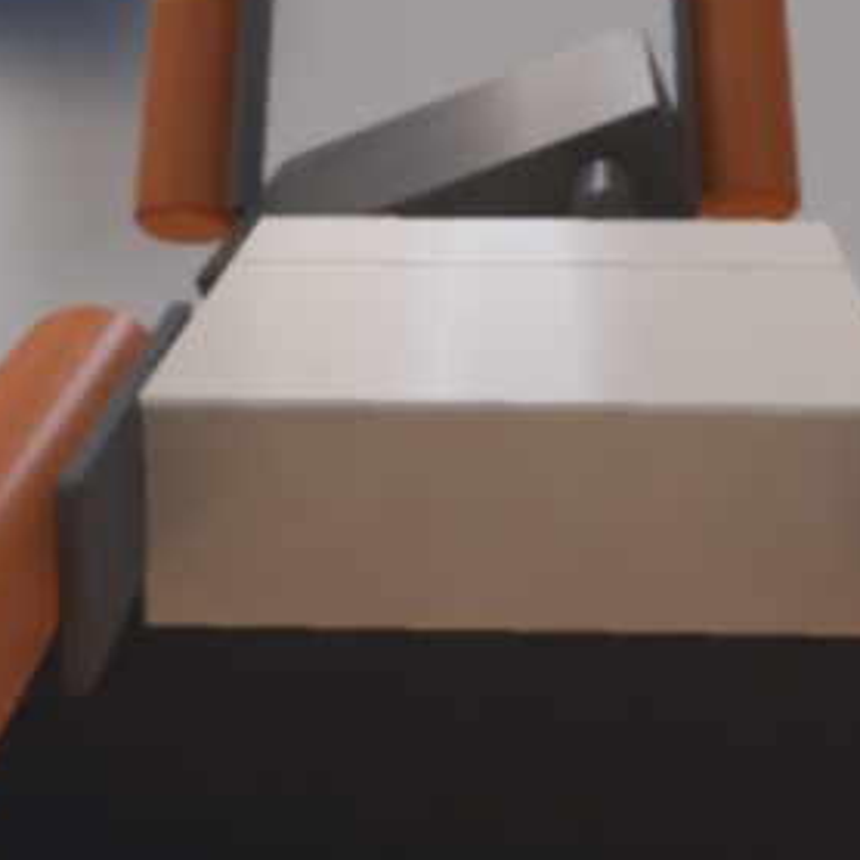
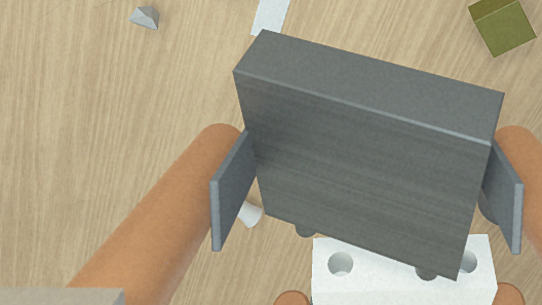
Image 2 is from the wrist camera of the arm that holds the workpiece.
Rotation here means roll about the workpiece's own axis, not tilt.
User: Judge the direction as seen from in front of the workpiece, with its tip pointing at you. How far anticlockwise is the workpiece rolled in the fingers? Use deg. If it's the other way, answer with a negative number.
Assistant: +19.7
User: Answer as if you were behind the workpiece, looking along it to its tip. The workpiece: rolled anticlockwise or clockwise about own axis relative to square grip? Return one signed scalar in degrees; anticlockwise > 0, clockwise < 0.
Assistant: -19.7
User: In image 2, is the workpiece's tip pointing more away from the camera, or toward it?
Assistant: Away
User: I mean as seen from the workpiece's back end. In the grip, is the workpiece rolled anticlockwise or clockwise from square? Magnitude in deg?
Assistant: 19.7 degrees clockwise
